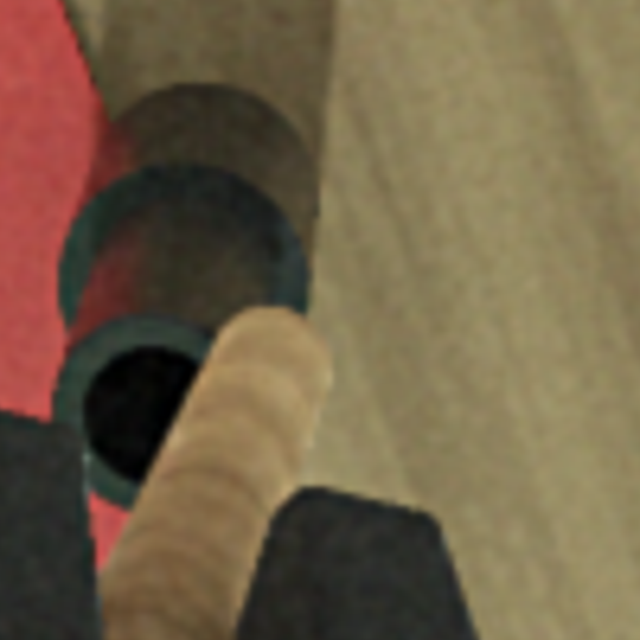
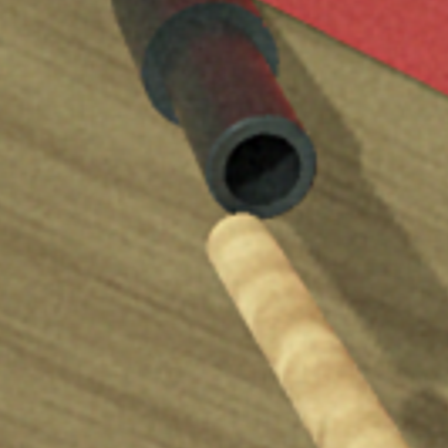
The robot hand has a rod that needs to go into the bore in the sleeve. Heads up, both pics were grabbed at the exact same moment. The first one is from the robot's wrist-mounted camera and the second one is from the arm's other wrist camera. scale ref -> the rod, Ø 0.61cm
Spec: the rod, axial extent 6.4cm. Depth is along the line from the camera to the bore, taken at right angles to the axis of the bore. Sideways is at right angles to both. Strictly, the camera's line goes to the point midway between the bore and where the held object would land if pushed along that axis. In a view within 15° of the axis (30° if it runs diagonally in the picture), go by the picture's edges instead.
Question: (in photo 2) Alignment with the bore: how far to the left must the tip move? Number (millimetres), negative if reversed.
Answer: -5.0
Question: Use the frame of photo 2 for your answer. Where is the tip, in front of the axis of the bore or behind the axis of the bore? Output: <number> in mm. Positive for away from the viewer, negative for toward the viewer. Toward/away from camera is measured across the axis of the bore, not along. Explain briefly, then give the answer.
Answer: Photo 2: tip at (238, 243), bore at (262, 169)
Photo 1: tip at (271, 366), bore at (154, 416)
Let g be the gap along the axis, d the offset away from photo 2's camera, and s the offset to the right in photo 2
s ≈ -5.0 mm
In photo 2 it looks 5.2 mm out along the axis: 0.44 g + 0.9 d + 0.03 s = 5.2
In photo 1 it looks -3.9 mm out along the axis: 0.28 g - 0.96 d - 0.04 s = -3.9
Solving: g = 2.1 mm, d = 4.9 mm
Answer: 4.9
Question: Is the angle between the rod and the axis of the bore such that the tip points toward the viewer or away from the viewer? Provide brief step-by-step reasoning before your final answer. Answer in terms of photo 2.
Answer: Tip at (238, 243)
30 mm back along its center line: (334, 401)
If it were straight, that would be at (308, 401)
The difference has a component of 12.3 px away from the viewer
At about 10.49 px/mm, that's 12.3 / 10.49 = 1.2 mm
Its tail end leans asin(1.2 / 30) = 2° that way, so its tip points toward the viewer
Answer: toward
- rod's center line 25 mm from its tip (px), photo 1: (224, 480)
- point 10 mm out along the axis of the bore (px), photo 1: (141, 472)
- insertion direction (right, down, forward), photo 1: [0.15, -0.07, 0.99]
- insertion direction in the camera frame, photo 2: [-0.21, -0.33, 0.92]
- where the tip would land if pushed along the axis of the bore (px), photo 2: (234, 234)
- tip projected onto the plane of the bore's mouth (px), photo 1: (273, 355)
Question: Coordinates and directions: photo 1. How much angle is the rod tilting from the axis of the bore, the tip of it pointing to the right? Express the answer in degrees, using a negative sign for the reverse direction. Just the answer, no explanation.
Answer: 3
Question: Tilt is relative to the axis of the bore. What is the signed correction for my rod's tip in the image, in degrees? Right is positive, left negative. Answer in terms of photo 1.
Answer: -3°
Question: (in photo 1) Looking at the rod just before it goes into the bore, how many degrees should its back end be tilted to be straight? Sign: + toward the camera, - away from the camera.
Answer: -3°
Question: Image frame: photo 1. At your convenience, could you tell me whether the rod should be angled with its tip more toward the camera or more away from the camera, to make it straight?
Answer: Toward
